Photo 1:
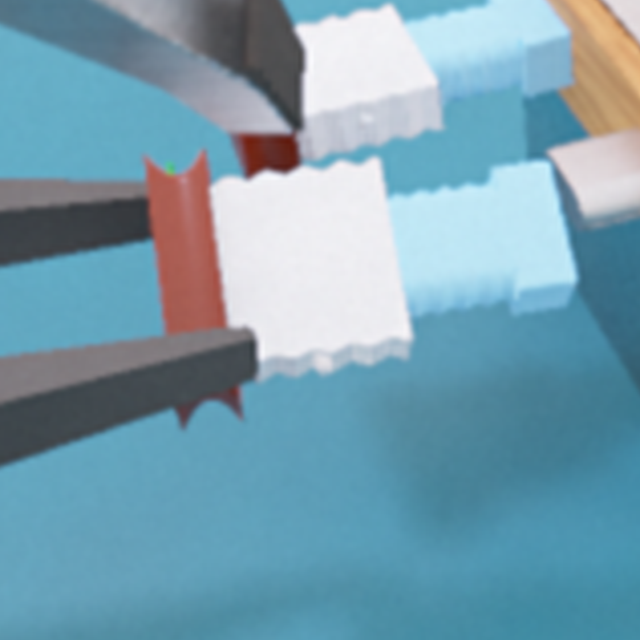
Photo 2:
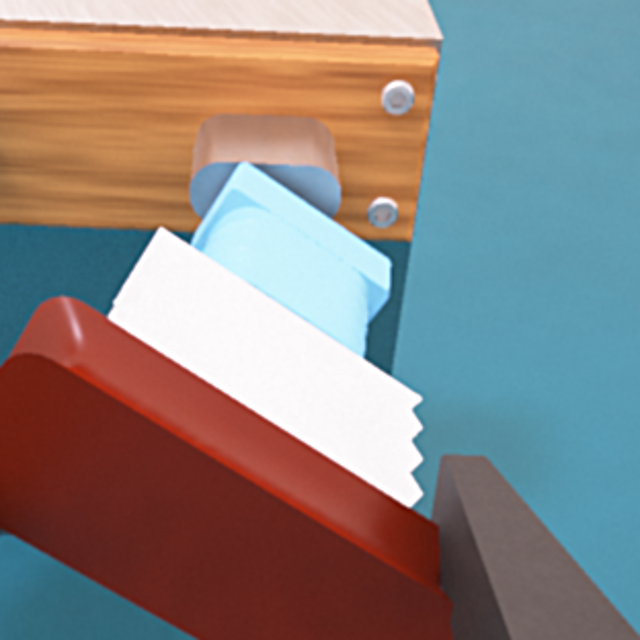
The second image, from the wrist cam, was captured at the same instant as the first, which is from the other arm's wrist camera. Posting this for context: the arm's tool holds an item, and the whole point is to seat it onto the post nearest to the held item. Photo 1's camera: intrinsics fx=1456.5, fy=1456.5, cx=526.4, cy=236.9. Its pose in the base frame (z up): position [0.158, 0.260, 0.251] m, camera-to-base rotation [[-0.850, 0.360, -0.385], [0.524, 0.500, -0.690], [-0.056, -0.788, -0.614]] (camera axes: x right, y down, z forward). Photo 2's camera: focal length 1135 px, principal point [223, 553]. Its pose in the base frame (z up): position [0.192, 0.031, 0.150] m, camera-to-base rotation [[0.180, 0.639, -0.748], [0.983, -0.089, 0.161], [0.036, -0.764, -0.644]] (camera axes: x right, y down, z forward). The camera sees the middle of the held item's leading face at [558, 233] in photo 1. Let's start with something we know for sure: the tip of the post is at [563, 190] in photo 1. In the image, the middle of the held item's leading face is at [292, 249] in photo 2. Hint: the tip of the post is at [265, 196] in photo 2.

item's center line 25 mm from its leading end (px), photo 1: [430, 252]
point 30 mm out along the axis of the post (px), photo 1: [414, 229]
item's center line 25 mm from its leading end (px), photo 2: [274, 325]
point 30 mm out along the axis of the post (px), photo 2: [266, 296]
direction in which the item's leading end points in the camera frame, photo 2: [0.14, -0.59, 0.79]
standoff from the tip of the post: 0.30 cm
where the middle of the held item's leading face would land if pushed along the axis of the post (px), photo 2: [292, 240]
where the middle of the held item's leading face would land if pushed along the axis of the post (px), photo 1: [572, 229]

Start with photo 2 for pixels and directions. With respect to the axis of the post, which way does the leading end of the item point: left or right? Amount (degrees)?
6° right

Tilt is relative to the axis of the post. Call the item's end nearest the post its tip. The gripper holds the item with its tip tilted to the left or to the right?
The tip is tilted to the right.

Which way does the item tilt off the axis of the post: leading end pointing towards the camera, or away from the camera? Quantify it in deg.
4° away

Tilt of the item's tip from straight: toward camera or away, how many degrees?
Away, 4°

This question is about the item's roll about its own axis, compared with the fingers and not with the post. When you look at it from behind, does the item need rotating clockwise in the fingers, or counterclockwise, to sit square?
counterclockwise

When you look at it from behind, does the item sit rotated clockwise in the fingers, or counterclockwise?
clockwise

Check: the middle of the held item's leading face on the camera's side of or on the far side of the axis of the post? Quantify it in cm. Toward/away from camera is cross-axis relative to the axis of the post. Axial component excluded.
0.68 cm to the far side

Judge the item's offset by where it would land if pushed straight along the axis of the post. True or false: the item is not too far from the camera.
False

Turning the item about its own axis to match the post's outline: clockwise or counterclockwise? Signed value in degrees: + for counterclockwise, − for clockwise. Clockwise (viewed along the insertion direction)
30
